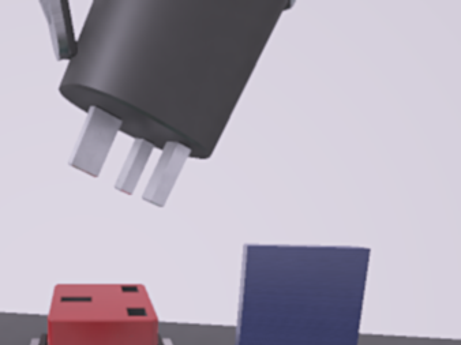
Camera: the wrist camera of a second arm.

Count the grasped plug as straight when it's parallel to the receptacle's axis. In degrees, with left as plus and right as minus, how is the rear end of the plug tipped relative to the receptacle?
-24°
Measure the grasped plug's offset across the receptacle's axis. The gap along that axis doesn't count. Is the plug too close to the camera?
Yes.
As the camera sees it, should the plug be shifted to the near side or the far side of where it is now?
the far side
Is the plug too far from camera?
No
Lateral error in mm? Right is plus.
1.0 mm
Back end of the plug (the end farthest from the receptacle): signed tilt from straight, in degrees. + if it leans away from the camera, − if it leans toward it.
6°
